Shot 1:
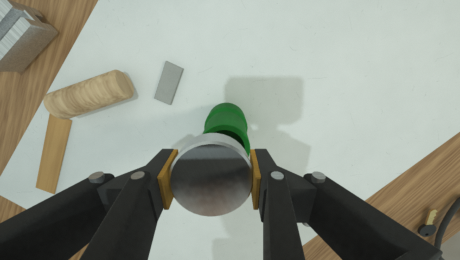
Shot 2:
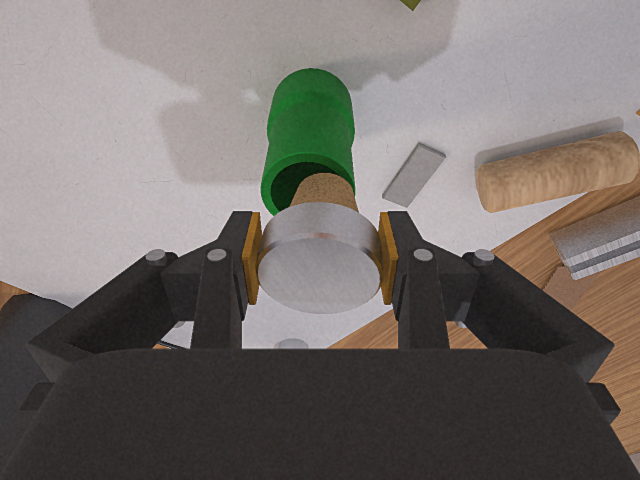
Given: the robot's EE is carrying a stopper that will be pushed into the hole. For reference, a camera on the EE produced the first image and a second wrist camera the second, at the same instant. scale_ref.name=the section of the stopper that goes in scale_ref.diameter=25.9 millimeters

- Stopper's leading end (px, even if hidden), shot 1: (214, 150)
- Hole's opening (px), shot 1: (224, 149)
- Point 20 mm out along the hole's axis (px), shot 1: (223, 165)
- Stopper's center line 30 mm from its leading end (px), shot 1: (212, 174)
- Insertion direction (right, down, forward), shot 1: [-0.01, -0.31, 0.95]
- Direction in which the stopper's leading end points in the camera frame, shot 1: [-0.06, -0.26, 0.96]
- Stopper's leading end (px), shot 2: (325, 196)
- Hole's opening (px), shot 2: (308, 194)
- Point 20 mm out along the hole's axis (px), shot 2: (306, 232)
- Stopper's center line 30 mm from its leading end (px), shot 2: (319, 261)
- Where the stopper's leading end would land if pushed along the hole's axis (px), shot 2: (325, 194)
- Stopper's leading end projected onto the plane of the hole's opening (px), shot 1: (214, 149)
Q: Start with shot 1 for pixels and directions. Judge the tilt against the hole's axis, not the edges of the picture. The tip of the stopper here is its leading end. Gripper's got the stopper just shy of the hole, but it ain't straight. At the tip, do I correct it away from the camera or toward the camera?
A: Toward
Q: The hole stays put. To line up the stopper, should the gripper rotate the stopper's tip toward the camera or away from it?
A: Rotate the tip 4° toward the camera.
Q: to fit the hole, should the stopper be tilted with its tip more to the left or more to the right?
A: right
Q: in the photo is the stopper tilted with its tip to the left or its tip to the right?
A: left
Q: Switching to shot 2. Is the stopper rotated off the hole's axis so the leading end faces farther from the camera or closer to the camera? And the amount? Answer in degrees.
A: Closer, 3°
